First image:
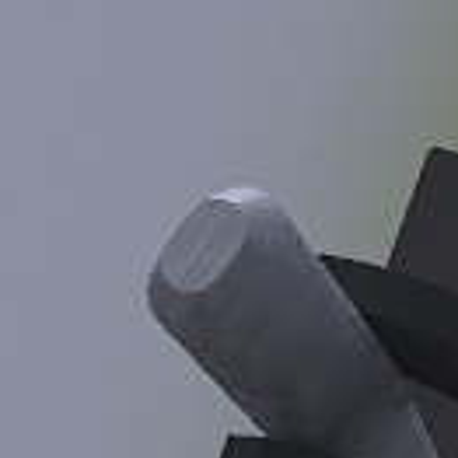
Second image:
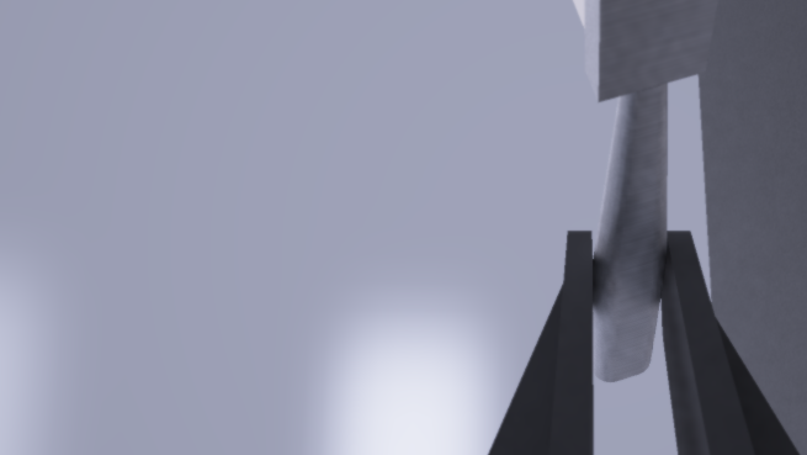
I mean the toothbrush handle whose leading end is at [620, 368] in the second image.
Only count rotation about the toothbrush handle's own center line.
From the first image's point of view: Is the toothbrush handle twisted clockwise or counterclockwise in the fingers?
Clockwise
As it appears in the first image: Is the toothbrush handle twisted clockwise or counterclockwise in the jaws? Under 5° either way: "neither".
Clockwise
